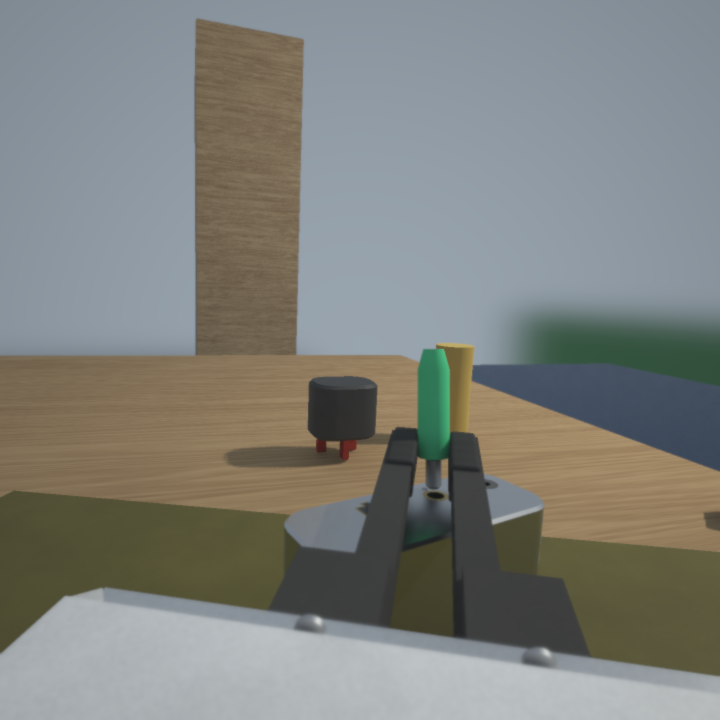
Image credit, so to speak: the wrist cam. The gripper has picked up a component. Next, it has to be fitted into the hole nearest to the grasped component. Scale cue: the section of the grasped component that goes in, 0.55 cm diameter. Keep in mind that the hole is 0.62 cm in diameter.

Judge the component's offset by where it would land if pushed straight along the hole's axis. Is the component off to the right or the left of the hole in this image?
The left
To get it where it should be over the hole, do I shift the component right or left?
right
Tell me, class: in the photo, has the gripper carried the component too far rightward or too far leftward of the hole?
It has carried it too far leftward.
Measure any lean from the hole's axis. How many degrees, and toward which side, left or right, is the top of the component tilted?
4 degrees, left
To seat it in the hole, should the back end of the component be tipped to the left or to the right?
right
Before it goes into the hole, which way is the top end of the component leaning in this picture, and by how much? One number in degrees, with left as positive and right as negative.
4°
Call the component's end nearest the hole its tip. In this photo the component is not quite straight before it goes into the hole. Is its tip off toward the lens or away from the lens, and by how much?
Toward the lens, 7°
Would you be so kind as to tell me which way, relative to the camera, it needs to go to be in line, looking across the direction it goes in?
Toward the camera
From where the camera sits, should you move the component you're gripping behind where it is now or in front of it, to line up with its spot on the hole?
In front
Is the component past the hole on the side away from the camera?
Yes
